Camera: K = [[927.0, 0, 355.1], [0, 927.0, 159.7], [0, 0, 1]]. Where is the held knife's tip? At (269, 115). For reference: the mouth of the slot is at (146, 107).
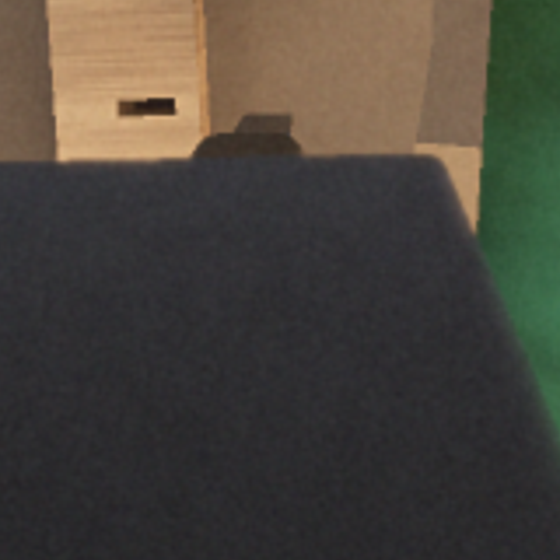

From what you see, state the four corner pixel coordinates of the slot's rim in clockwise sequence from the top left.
(116, 99), (175, 97), (176, 115), (117, 117)

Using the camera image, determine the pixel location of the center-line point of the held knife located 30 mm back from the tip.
(258, 144)

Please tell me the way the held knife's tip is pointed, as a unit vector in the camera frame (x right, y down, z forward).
[-0.01, -0.25, 0.97]

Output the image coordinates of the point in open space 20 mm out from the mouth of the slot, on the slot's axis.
(134, 112)

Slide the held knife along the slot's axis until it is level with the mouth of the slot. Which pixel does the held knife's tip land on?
(270, 108)

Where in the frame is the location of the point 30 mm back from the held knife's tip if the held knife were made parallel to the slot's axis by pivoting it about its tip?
(267, 126)

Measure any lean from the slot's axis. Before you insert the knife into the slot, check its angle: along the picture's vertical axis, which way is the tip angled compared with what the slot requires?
Up

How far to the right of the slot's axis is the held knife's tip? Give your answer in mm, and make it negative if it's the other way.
32.5

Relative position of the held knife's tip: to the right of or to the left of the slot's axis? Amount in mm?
right, 32.5 mm

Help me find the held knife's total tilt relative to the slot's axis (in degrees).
8°
